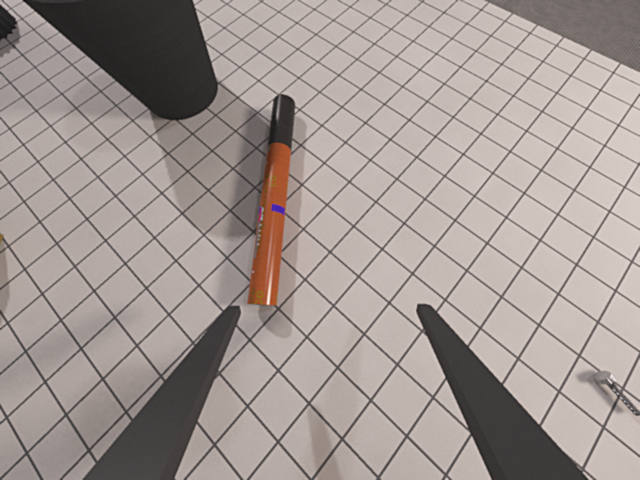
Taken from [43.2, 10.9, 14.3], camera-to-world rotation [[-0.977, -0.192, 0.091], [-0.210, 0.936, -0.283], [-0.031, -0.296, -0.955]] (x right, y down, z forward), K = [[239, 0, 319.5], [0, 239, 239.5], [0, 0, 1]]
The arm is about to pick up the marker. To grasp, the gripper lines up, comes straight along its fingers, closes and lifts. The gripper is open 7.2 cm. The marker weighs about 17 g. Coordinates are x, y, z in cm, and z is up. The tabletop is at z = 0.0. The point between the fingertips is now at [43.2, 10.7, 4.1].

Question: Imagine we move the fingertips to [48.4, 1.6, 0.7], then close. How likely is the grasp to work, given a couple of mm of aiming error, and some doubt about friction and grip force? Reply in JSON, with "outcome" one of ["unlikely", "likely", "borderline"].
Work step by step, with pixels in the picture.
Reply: Open fingertips: [227, 157] and [333, 154]
Their height above the table: 0.7 cm
Way in: clear.
The fingers overlap it by 1.5 cm from their tips.
Width at the pads: 1.5 cm
Once gripped, the pads press on it head-on.
Weight: about 17 g
Center of mass: [274, 190]
The pads can hold that.
Answer: {"outcome": "likely"}

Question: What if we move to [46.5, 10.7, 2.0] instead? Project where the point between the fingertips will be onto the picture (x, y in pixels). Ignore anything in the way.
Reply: [263, 294]

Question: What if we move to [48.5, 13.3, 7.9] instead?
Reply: [96, 366]

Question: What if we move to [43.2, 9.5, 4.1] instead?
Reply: [333, 279]

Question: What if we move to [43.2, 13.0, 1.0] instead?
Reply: [318, 356]

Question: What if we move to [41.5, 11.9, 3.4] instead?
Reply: [363, 348]

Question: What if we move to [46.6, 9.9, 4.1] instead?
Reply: [255, 273]

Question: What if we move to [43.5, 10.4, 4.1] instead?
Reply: [321, 300]

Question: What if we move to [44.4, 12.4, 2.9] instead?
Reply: [293, 342]
